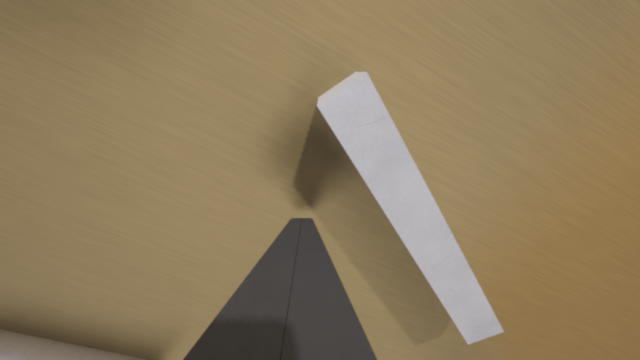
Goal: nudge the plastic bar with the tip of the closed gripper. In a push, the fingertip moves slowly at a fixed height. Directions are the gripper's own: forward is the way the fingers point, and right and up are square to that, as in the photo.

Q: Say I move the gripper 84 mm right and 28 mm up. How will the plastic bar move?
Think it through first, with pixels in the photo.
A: The push goes from (302, 221) to (490, 169).
In the photo, it goes mostly right.
The center of mass is at (418, 223). Projected to the push's height, it's at (413, 215).
The push's line passes above the center of mass.
Pushing right, above the center of mass, turns it clockwise.
Answer: It slides, and turns clockwise by about 45° (seen from above).
